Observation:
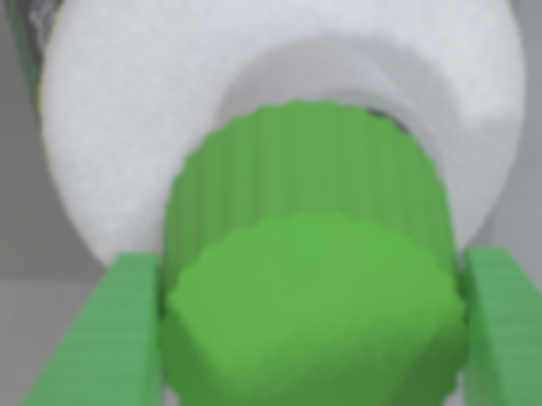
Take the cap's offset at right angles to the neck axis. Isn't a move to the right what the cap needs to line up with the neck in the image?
Yes
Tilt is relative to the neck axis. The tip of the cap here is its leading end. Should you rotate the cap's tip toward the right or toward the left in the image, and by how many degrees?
Toward the left, 9°
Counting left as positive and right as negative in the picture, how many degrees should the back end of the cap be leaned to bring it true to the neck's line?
-9°
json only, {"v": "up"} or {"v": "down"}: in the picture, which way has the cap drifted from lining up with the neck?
{"v": "up"}
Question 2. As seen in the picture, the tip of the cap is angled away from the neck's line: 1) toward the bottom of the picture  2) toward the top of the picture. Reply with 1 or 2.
2
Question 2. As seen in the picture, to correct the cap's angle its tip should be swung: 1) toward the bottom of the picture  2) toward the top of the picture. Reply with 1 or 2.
1
